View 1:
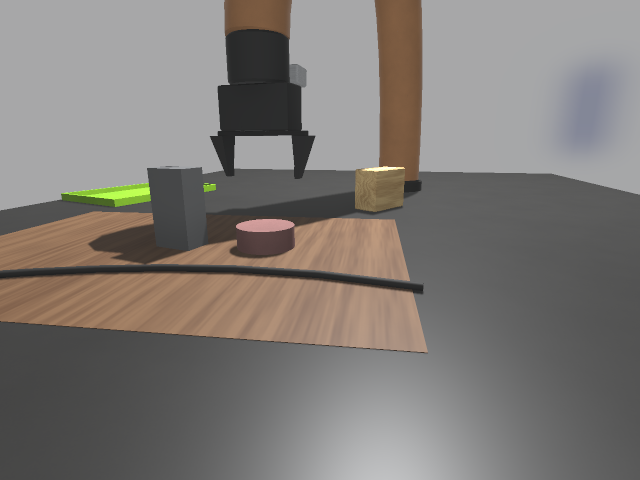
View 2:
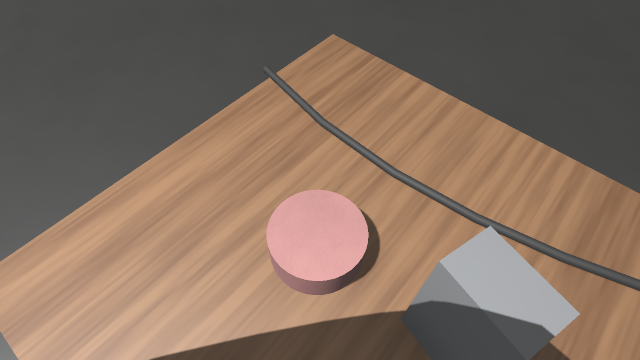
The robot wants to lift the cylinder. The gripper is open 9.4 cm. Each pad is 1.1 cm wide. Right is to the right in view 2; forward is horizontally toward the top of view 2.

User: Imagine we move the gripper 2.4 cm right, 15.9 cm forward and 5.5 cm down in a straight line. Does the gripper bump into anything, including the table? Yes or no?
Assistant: Yes
